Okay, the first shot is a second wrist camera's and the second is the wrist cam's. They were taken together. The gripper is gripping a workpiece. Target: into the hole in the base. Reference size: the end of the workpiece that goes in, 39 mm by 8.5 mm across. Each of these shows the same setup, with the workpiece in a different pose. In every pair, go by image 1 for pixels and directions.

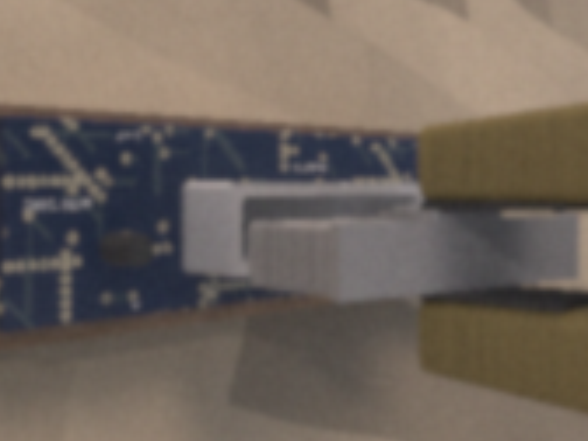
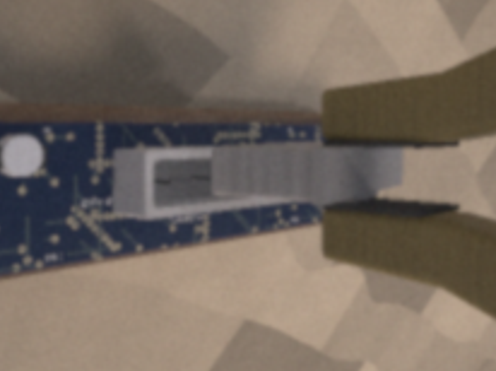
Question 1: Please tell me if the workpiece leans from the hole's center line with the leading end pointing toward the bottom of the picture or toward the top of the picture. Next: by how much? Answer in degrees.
0.0 degrees
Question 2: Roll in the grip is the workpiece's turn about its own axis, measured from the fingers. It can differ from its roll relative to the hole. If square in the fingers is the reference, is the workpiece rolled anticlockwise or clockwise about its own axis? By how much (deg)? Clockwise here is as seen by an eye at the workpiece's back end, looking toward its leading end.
anticlockwise, 0.1 degrees
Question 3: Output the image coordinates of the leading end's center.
(367, 247)
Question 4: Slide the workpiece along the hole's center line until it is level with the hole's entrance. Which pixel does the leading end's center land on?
(328, 245)
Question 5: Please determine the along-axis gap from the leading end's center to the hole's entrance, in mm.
7.5 mm

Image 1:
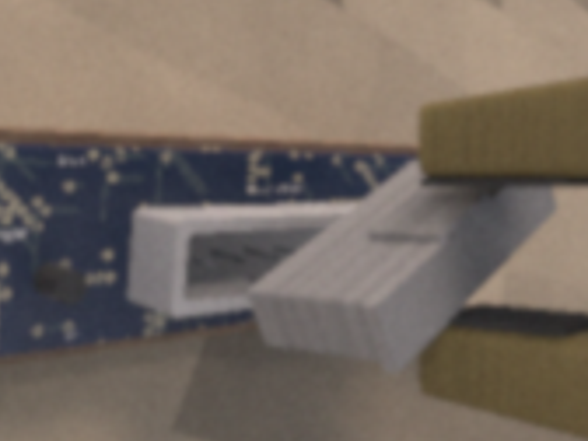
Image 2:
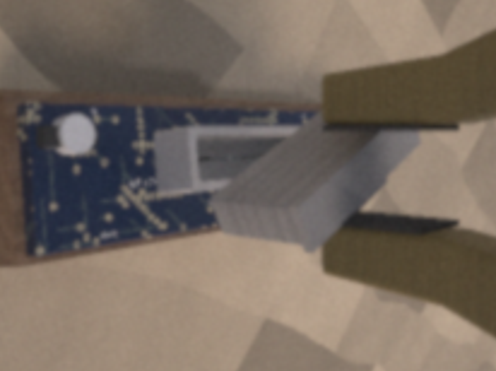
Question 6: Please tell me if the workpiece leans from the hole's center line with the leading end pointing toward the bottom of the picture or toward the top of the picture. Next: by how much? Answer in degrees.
down, 7.2 degrees
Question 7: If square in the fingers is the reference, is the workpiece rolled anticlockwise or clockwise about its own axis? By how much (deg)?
anticlockwise, 26.3 degrees
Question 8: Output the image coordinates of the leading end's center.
(347, 244)
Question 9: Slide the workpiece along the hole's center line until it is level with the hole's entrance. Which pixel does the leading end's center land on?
(317, 238)
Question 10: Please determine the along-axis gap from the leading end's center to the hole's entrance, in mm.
6.2 mm

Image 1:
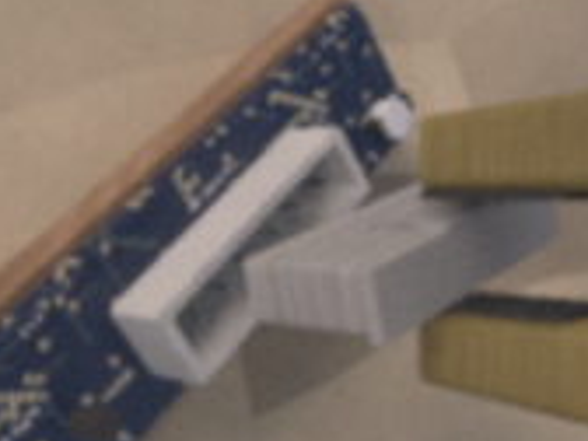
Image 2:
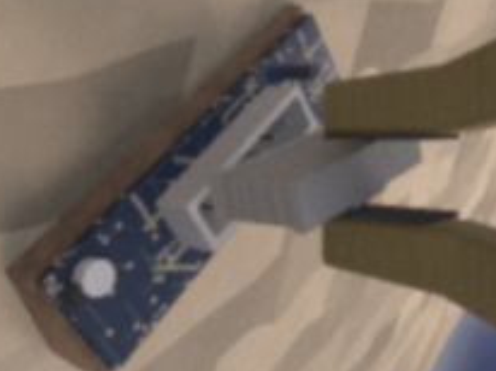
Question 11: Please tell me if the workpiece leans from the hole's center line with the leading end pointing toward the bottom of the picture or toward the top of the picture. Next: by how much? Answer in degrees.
0.0 degrees
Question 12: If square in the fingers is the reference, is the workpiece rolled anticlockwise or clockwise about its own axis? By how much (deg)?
anticlockwise, 14.9 degrees
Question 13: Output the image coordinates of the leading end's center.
(347, 244)
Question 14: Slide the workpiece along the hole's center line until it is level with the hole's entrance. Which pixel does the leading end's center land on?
(298, 241)
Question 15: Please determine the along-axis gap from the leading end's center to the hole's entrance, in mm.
9.7 mm

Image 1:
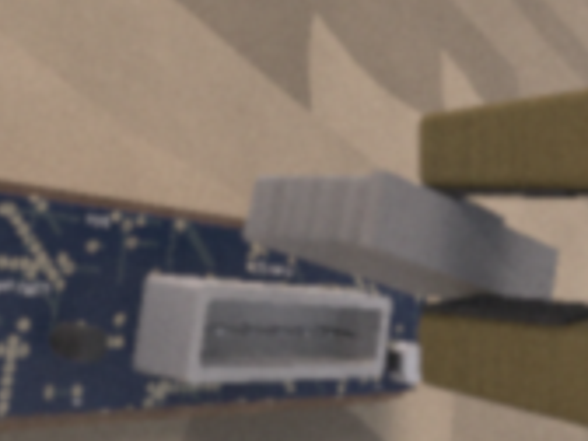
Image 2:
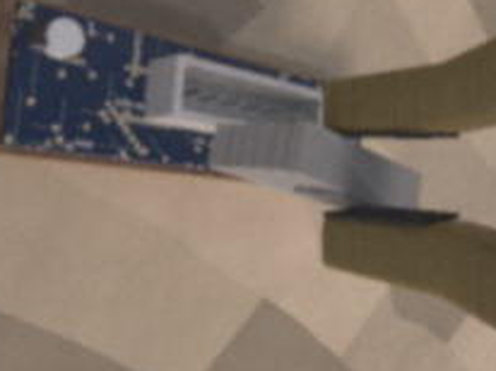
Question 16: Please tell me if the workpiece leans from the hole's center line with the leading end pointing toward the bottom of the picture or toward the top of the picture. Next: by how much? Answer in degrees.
down, 2.2 degrees
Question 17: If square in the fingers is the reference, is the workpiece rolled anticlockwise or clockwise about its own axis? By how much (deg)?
clockwise, 16.4 degrees
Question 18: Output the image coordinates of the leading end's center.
(347, 241)
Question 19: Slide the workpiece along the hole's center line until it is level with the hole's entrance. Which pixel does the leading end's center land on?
(310, 237)
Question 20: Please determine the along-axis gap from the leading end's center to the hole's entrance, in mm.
6.8 mm

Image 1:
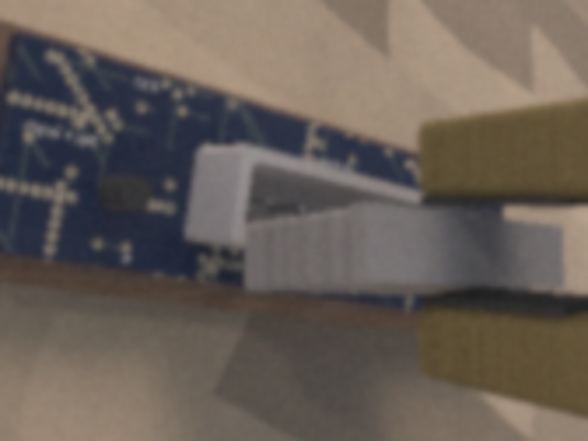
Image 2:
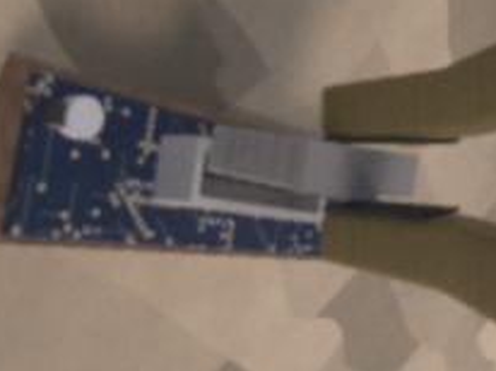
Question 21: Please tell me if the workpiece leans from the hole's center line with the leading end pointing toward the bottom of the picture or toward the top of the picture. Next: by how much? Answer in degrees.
down, 6.5 degrees
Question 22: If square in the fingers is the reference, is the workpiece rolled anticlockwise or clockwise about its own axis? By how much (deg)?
clockwise, 6.0 degrees
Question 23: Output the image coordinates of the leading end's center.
(352, 262)
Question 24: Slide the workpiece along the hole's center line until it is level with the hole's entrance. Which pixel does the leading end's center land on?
(348, 262)
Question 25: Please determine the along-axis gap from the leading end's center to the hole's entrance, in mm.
0.6 mm

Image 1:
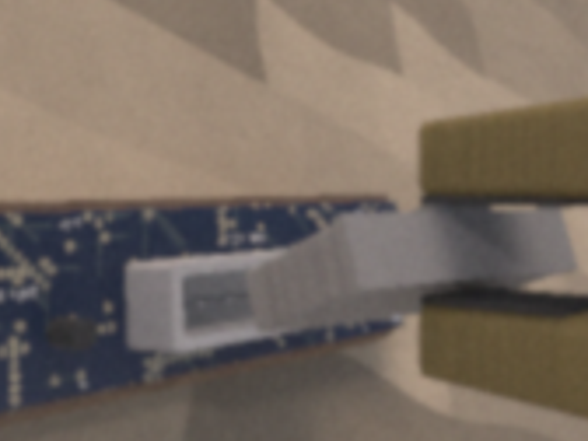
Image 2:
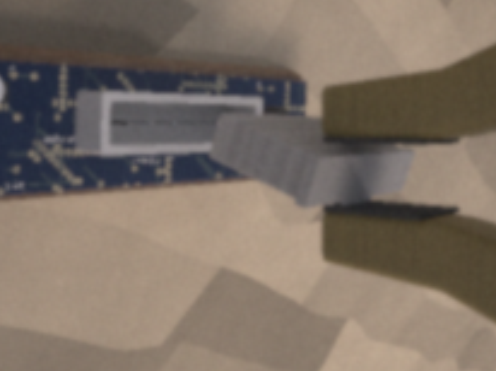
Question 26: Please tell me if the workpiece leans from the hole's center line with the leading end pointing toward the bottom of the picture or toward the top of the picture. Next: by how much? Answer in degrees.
down, 16.2 degrees
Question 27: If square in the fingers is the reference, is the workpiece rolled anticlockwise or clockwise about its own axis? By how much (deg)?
clockwise, 0.5 degrees
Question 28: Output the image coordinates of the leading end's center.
(363, 291)
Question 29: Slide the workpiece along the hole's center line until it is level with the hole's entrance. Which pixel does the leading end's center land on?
(254, 289)
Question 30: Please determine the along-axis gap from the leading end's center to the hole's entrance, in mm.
21.4 mm
